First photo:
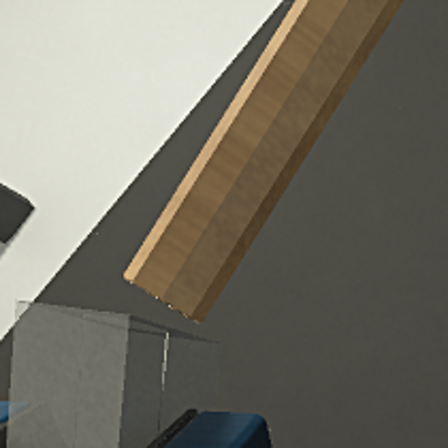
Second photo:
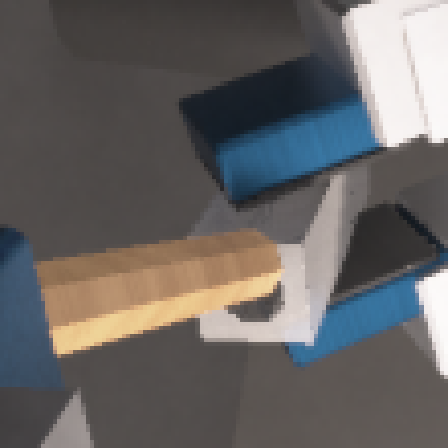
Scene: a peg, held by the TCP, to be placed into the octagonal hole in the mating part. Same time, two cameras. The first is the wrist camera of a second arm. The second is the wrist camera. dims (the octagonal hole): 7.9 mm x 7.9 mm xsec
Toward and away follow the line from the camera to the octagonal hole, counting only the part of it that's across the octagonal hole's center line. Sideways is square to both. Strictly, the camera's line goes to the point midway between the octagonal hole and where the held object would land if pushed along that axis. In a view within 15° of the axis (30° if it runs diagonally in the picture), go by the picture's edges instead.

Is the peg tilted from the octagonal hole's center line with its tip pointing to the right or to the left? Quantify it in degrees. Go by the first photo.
22° left
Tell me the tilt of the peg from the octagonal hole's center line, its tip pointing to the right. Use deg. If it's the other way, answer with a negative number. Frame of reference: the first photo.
-22
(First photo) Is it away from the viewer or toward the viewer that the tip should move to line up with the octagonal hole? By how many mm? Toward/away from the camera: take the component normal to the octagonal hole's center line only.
5 mm away
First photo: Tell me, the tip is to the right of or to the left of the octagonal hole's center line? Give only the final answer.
Right
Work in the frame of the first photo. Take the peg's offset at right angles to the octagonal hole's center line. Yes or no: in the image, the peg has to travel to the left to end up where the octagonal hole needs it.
Yes
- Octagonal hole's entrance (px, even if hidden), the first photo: (127, 323)
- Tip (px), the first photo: (162, 302)
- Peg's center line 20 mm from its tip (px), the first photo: (259, 148)
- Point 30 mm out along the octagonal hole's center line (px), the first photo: (151, 44)
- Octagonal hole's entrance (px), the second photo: (250, 293)
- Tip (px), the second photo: (250, 263)
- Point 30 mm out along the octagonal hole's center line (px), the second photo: (176, 440)
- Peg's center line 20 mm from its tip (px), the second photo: (163, 283)
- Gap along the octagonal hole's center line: 3 mm
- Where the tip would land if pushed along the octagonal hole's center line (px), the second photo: (255, 253)
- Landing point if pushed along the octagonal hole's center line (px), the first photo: (160, 326)
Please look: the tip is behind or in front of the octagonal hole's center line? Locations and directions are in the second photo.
In front
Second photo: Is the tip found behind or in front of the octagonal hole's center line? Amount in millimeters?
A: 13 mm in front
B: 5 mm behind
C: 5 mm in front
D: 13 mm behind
C
